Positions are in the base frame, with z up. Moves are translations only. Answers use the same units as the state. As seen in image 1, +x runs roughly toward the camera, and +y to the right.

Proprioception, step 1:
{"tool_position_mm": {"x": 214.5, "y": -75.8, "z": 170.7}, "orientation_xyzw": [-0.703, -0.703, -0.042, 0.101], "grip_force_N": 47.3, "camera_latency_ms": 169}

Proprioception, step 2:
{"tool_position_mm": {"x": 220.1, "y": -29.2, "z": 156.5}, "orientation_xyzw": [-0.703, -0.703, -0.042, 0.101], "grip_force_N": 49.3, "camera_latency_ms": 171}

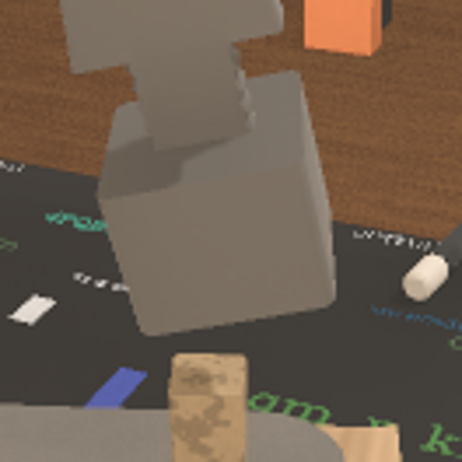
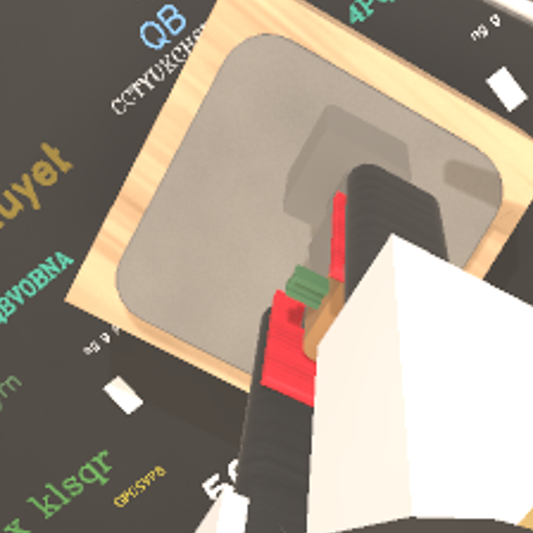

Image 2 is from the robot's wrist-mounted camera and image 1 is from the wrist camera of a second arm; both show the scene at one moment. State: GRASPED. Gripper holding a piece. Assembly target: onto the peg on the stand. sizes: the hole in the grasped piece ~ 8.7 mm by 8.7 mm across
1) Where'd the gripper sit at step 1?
{"x": 214.5, "y": -75.8, "z": 170.7}
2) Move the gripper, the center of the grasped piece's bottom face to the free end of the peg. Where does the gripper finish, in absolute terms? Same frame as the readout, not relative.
{"x": 218.6, "y": -33.0, "z": 142.0}
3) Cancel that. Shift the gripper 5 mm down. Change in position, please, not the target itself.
{"x": 0.0, "y": 0.0, "z": -5.0}
